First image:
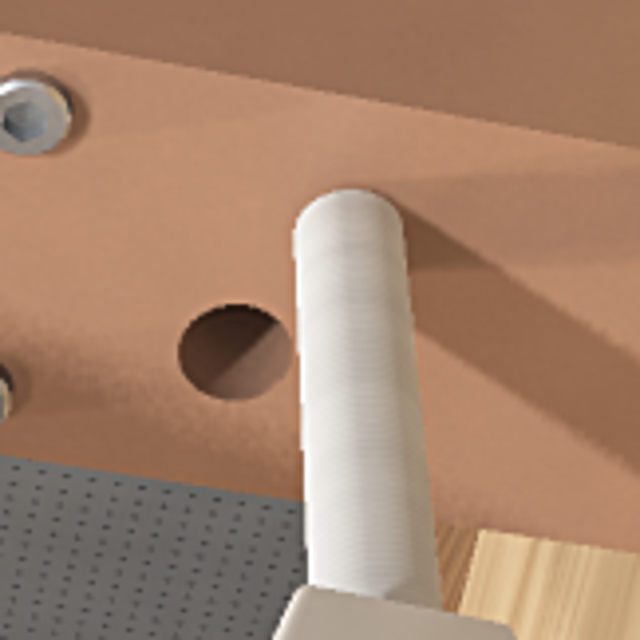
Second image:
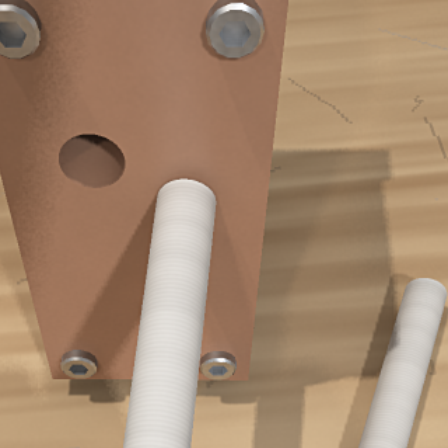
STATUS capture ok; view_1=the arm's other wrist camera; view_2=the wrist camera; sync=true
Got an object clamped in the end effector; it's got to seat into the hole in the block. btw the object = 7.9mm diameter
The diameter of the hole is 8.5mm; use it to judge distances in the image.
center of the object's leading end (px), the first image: [348, 233]
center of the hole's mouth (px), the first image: [235, 353]
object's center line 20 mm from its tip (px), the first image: [363, 428]
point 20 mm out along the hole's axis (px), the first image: [220, 535]
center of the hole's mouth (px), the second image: [92, 162]
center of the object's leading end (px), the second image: [186, 201]
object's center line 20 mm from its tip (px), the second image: [171, 328]
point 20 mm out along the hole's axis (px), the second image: [81, 284]
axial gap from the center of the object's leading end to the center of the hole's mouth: 0.6 mm
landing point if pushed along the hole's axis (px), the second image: [186, 197]
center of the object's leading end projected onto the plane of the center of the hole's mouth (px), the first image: [348, 229]

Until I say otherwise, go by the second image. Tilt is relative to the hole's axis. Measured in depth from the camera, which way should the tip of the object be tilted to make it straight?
Away from the camera

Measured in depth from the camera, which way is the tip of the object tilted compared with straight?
Toward the camera

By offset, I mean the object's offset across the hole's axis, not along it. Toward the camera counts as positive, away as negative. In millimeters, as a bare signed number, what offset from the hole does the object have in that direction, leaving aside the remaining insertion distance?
-4.7

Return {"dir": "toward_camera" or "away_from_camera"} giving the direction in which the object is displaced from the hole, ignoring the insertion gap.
{"dir": "away_from_camera"}

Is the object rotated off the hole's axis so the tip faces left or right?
right

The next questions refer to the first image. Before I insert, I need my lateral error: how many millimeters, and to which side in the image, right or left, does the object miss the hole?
7.8 mm, right

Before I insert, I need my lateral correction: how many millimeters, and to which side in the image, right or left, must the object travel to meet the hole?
7.8 mm, left
